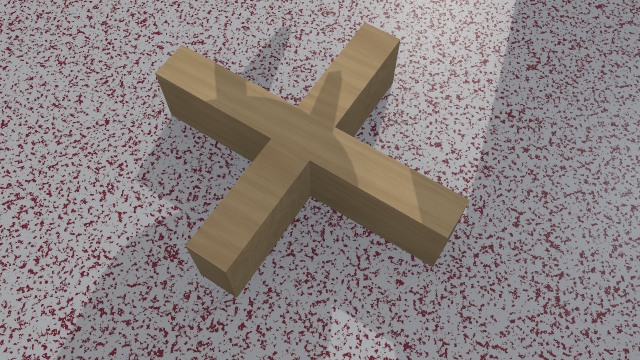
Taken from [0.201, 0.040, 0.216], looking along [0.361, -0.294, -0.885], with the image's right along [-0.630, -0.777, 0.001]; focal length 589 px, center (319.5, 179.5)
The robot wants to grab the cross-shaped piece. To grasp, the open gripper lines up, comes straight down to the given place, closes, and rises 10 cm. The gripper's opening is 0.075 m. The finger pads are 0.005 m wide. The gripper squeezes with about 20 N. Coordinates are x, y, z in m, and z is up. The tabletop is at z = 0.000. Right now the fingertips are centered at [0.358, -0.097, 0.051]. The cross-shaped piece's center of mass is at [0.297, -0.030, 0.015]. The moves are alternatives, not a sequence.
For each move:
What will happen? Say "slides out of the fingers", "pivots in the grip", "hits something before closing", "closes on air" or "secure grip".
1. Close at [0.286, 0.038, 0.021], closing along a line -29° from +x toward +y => closes on air
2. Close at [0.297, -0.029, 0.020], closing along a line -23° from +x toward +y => secure grip
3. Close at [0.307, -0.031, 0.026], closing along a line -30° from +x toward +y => secure grip
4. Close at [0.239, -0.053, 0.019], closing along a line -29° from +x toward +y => slides out of the fingers
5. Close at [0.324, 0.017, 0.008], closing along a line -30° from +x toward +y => hits something before closing
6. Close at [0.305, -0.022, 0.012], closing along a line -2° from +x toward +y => hits something before closing
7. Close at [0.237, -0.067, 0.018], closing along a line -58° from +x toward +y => closes on air
